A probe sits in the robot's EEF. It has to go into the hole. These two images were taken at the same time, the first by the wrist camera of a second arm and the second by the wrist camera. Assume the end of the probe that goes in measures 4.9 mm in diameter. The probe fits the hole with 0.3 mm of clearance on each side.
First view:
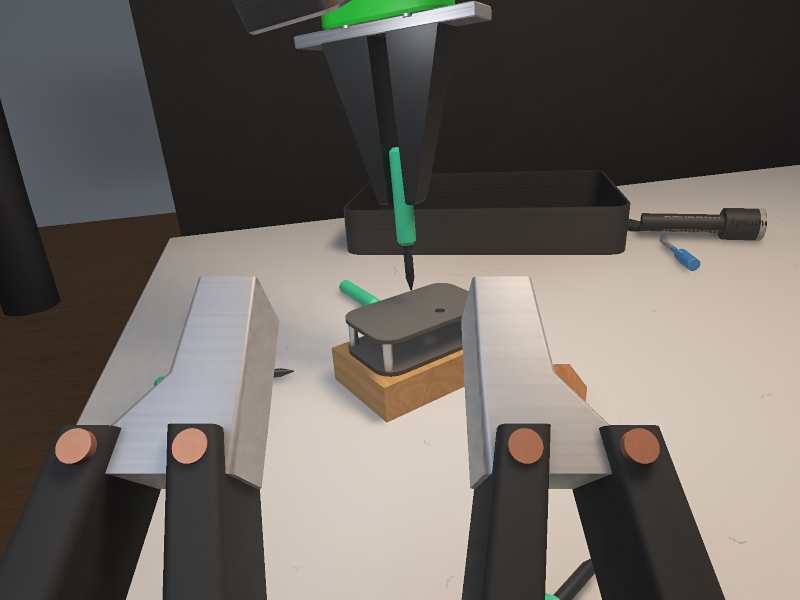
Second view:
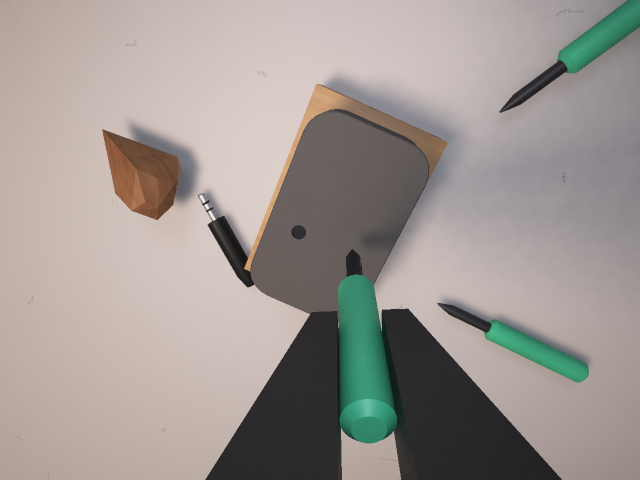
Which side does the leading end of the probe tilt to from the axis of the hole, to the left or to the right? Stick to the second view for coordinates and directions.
left
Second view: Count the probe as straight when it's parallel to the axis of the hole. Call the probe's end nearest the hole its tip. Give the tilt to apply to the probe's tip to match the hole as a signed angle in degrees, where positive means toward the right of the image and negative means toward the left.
+5°
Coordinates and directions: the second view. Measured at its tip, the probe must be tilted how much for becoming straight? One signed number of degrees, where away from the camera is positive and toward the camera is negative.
+2°
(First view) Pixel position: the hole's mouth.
(439, 310)
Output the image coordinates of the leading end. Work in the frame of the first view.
(411, 290)
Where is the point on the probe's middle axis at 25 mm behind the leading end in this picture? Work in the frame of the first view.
(407, 247)
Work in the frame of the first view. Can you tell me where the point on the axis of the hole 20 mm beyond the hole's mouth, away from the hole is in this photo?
(438, 276)
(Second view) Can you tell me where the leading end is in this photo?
(352, 250)
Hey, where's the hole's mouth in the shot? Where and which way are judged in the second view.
(298, 232)
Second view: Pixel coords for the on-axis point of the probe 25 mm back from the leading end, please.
(355, 284)
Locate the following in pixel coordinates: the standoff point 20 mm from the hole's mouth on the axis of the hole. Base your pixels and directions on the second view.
(288, 251)
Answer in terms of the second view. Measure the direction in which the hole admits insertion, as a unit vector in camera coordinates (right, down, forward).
[0.12, -0.33, 0.94]
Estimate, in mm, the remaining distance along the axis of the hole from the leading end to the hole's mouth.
6.9 mm
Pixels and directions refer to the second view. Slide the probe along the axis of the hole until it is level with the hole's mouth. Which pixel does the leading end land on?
(353, 243)
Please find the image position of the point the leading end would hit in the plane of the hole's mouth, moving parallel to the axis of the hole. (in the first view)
(411, 301)
